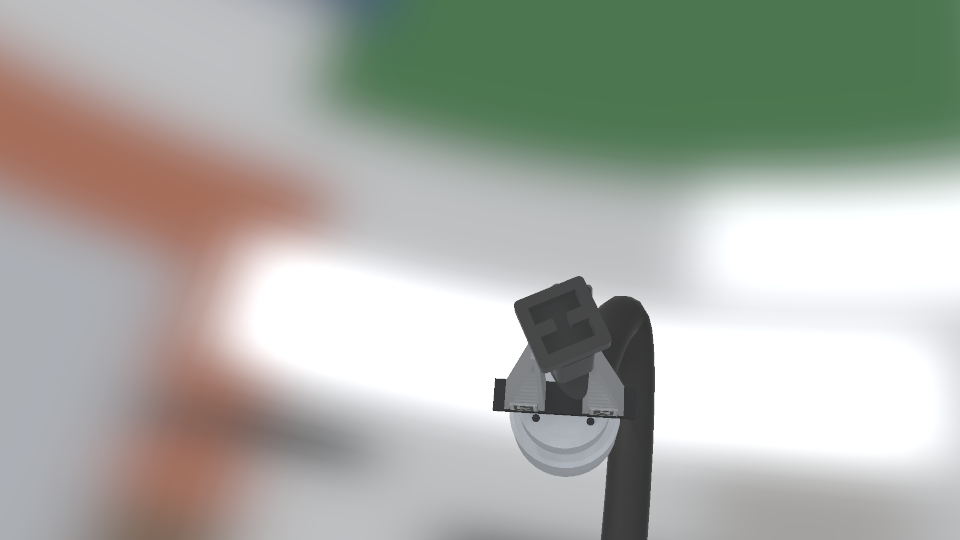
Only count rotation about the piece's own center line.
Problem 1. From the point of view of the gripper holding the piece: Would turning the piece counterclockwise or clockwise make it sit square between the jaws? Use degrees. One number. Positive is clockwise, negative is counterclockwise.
-26

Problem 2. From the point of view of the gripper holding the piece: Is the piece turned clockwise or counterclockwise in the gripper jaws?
Clockwise
